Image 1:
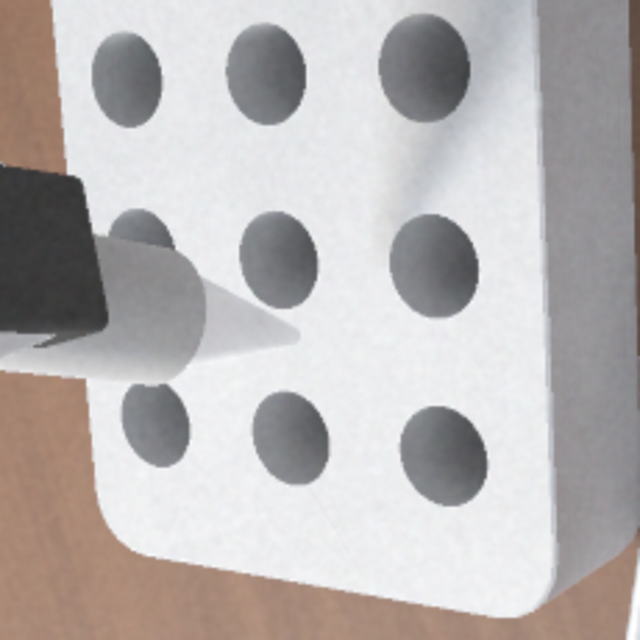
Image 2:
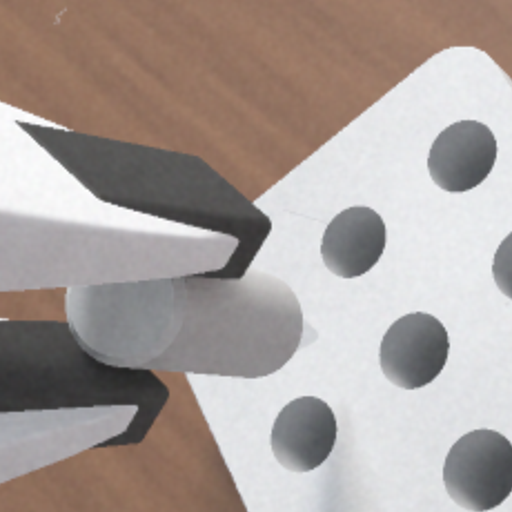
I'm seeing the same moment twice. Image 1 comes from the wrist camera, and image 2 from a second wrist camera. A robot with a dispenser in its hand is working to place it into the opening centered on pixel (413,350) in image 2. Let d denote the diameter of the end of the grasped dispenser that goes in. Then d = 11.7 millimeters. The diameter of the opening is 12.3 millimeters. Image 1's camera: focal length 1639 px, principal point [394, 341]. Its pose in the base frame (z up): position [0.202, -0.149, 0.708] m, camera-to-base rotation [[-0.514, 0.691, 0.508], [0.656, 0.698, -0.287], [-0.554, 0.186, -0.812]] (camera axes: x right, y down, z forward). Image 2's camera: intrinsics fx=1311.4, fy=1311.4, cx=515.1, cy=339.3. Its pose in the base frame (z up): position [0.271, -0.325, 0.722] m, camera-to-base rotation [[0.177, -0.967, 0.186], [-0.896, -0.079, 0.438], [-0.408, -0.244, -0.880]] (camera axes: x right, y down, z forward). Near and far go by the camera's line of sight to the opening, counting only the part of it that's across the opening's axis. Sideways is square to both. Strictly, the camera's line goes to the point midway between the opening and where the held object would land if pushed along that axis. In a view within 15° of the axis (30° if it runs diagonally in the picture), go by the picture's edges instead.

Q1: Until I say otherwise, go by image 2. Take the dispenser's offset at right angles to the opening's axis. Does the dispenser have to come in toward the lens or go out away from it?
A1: in
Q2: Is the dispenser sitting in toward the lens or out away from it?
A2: out
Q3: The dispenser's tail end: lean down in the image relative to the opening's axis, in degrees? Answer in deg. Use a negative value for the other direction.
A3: 5
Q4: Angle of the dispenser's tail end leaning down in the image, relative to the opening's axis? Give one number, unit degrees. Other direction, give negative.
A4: 5
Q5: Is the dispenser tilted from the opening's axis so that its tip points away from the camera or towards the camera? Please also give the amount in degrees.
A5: 16° away
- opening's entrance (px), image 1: [278, 260]
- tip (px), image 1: [292, 336]
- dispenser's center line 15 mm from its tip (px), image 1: [201, 322]
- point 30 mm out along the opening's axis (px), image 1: [108, 301]
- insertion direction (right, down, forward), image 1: [0.55, -0.19, 0.81]
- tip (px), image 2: [311, 335]
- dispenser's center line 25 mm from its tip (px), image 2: [242, 322]
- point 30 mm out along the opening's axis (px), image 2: [306, 297]
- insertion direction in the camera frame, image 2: [0.41, 0.24, 0.88]
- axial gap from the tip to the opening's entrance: 10.6 mm
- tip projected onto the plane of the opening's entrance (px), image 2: [347, 352]
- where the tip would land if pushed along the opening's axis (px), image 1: [345, 320]
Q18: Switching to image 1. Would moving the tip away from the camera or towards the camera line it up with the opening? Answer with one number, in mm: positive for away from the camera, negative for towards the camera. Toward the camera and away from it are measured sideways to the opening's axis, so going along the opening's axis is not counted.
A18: 7.6
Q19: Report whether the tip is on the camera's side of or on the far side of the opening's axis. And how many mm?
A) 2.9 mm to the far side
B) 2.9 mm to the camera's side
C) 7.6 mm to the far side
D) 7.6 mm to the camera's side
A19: D
